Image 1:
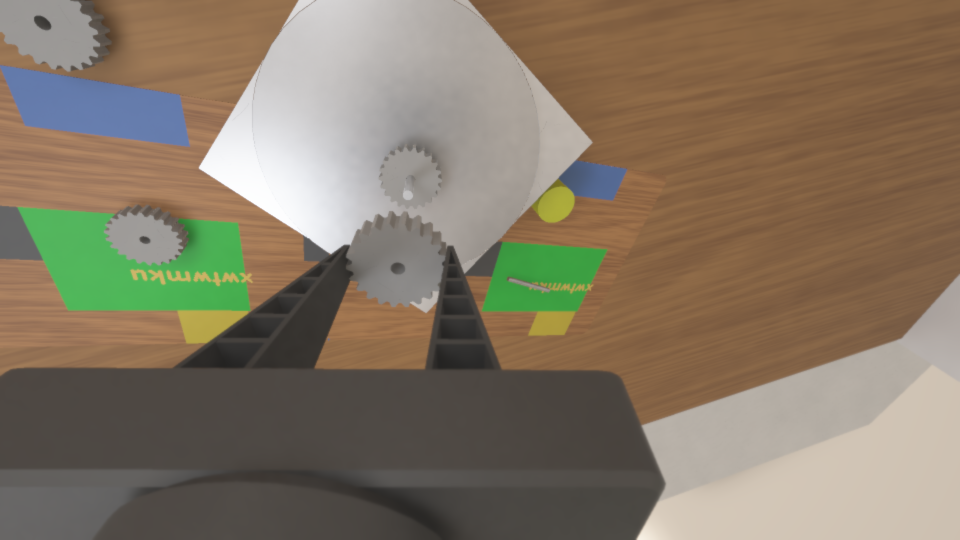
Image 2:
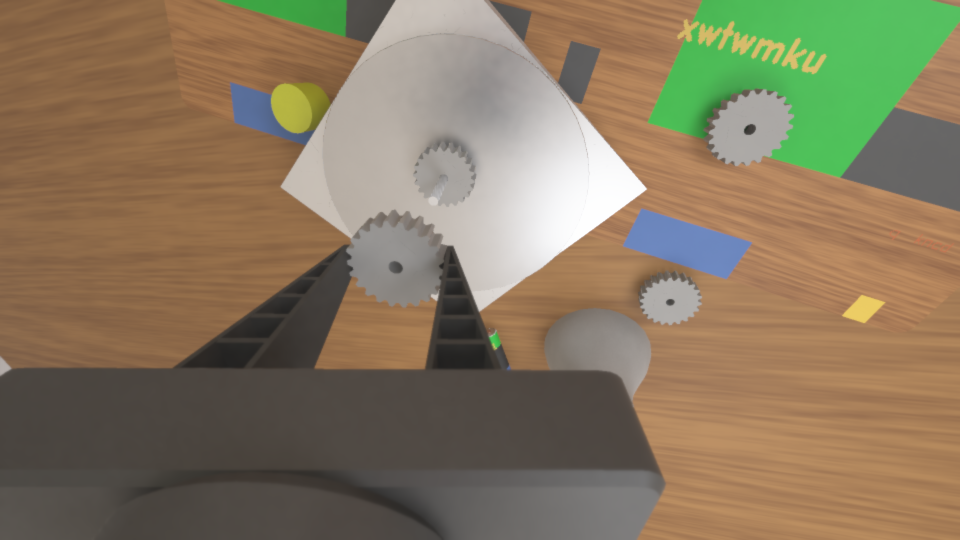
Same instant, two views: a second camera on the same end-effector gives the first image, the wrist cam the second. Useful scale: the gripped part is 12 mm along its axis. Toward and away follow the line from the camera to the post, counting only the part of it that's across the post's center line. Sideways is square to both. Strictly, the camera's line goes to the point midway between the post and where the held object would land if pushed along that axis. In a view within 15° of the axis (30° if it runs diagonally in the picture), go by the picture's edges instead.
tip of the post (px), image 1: (407, 195)
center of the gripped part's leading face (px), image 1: (400, 254)
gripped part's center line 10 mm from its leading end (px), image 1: (398, 266)
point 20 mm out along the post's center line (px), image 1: (405, 206)
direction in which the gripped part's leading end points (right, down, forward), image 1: [-0.09, -0.56, 0.83]
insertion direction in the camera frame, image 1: [-0.12, -0.48, 0.87]
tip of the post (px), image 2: (433, 201)
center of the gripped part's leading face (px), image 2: (402, 253)
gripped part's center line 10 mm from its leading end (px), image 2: (396, 265)
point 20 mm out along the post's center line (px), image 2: (425, 216)
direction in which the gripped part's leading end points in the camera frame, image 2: [0.07, -0.52, 0.85]
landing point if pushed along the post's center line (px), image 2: (433, 191)
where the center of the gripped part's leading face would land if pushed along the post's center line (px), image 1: (408, 205)
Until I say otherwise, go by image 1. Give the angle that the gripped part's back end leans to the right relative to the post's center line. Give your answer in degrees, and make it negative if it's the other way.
0
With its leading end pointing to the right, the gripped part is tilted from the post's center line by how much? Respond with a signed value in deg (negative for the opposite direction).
0
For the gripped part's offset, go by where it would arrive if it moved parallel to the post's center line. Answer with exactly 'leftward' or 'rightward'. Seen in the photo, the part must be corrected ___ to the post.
leftward
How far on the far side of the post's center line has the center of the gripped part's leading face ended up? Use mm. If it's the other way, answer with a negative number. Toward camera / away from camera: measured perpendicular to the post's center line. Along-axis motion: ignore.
6.0
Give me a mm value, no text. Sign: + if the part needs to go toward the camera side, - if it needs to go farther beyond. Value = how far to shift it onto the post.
6.0
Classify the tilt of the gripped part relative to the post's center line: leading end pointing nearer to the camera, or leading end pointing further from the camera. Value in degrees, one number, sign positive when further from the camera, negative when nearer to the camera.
-5
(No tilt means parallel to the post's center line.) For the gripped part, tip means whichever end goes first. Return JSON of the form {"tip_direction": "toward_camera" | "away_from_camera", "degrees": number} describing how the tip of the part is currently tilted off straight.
{"tip_direction": "toward_camera", "degrees": 5}
